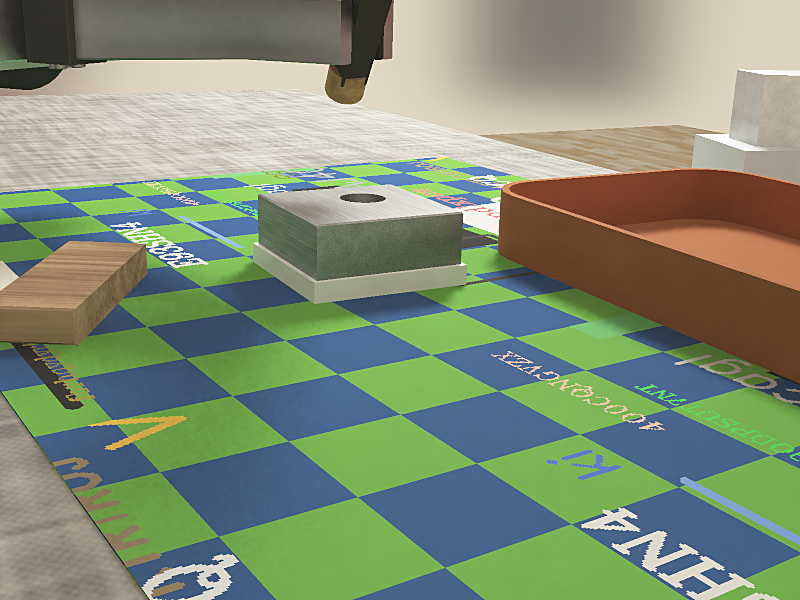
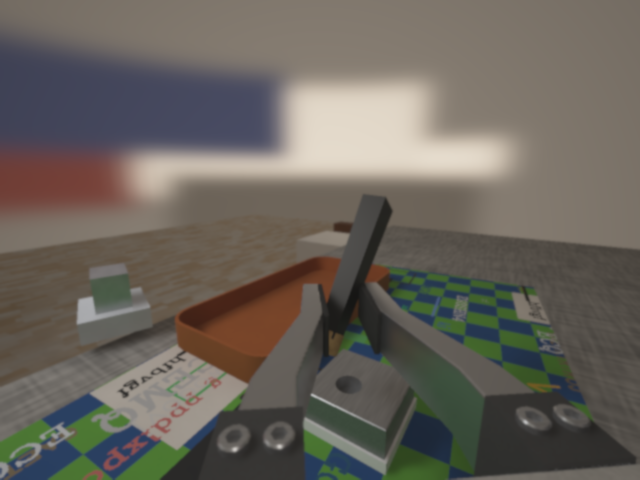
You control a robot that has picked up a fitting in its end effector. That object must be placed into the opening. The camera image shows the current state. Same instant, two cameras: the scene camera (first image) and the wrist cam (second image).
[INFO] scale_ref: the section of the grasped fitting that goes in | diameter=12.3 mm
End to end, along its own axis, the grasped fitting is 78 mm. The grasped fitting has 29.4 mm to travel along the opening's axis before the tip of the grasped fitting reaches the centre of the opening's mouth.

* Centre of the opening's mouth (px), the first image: (362, 198)
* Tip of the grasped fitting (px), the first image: (343, 92)
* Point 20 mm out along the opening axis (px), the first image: (364, 131)
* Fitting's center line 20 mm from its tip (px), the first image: (356, 39)
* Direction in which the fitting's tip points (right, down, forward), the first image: [-0.22, 0.63, 0.74]
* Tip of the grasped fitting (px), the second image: (324, 351)
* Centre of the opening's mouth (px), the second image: (348, 384)
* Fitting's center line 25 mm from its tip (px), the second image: (343, 299)
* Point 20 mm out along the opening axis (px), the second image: (349, 350)
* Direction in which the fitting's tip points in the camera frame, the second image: [-0.36, 0.90, -0.23]
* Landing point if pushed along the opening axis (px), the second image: (323, 406)
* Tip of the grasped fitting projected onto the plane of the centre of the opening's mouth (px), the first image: (342, 185)
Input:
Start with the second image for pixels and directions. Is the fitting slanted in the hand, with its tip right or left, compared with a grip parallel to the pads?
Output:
Left
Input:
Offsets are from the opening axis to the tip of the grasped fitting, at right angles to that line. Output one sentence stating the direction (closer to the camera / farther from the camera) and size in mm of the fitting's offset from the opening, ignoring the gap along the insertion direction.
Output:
The fitting is 16.4 mm closer to the camera.
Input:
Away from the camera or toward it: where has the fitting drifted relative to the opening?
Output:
Toward it
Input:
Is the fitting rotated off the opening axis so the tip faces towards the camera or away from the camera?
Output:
Towards
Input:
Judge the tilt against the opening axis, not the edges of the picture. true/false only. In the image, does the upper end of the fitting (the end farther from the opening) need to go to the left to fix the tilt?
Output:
true
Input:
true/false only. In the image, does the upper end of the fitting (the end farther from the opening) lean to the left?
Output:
false
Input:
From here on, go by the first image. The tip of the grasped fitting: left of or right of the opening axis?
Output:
Left
